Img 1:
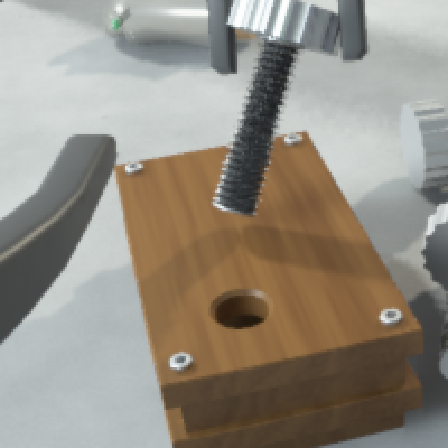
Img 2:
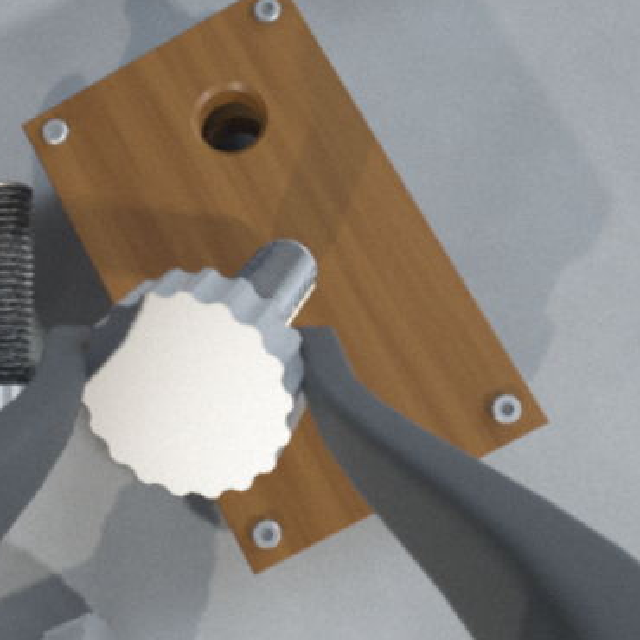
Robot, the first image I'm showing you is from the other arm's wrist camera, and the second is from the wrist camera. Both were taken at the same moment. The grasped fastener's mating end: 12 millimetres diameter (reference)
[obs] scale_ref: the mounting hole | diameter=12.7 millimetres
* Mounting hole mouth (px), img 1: (241, 308)
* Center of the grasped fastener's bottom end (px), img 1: (233, 210)
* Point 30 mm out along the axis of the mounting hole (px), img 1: (228, 196)
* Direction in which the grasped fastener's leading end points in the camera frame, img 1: [-0.28, 0.96, 0.06]
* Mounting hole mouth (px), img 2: (229, 119)
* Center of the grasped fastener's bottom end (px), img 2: (285, 269)
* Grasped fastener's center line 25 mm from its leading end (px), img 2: (245, 318)
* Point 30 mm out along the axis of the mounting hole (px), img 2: (212, 46)
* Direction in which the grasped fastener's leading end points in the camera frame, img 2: [0.35, -0.38, 0.86]
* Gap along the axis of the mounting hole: 5.7 mm
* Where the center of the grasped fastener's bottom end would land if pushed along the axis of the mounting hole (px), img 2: (285, 276)
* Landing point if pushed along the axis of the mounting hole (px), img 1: (235, 229)

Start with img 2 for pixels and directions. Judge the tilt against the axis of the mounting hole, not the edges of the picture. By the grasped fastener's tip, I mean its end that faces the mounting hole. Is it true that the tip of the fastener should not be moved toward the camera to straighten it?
No

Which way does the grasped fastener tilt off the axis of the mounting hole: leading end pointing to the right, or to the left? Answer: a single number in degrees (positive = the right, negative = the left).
18.0

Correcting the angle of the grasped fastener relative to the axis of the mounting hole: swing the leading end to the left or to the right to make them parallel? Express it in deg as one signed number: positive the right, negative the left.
-18.0

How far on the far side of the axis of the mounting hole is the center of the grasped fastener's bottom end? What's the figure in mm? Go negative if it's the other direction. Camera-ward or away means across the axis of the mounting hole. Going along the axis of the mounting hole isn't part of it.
-32.5
